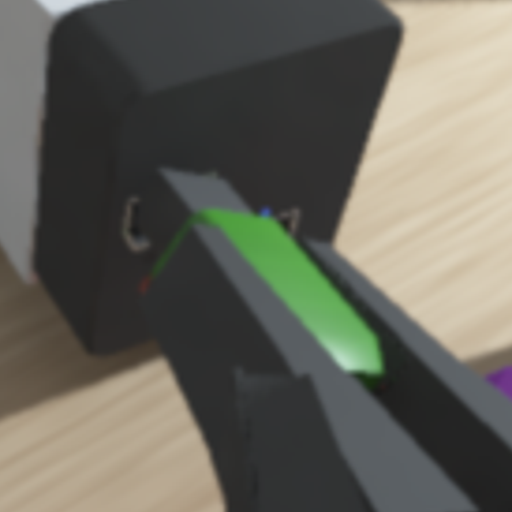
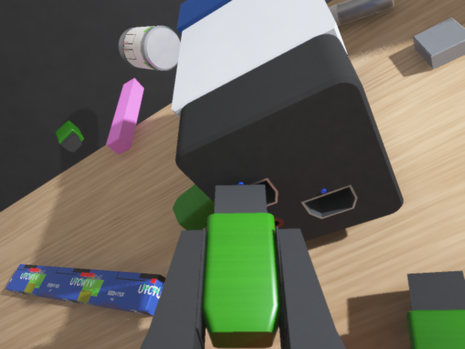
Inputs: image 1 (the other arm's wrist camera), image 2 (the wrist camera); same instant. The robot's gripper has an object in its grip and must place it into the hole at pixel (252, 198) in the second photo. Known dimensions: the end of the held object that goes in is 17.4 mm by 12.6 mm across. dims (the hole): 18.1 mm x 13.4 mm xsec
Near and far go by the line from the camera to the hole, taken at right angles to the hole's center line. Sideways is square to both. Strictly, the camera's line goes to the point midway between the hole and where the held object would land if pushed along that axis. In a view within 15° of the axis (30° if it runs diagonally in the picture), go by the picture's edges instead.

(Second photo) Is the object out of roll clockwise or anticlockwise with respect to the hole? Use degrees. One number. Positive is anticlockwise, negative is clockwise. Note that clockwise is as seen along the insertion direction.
-28

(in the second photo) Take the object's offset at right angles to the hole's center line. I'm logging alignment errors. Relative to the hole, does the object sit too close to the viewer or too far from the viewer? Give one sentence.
It sits too close to the viewer.

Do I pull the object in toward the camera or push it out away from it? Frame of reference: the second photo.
Push it out away from the camera, 5.5 mm.

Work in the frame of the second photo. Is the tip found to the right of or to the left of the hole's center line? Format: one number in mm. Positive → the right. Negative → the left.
-4.5

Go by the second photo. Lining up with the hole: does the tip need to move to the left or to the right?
right

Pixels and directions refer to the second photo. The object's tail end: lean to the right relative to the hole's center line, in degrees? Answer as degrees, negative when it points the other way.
-2
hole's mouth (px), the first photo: [168, 213]
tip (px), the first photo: [174, 199]
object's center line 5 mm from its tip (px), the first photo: [187, 217]
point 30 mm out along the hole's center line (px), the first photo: [256, 323]
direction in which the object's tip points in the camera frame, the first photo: [-0.42, -0.63, 0.65]
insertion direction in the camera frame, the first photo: [-0.44, -0.64, 0.63]
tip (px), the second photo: [240, 195]
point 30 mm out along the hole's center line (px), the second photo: [259, 270]
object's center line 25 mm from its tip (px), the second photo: [241, 257]
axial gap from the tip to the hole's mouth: 2.9 mm
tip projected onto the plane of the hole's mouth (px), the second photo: [240, 189]
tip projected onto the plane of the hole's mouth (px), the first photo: [166, 189]
